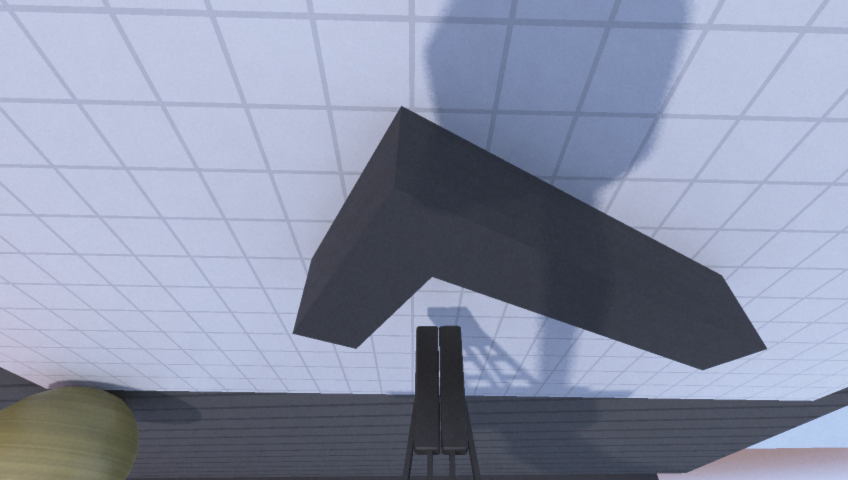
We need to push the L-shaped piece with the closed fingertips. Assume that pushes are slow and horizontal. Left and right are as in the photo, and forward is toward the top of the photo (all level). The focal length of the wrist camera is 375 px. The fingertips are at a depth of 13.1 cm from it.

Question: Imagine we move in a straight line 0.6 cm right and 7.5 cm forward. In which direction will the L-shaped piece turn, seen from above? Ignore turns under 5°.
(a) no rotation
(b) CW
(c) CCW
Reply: b

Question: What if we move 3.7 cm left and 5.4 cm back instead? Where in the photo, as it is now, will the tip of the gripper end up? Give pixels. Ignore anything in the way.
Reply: (355, 384)
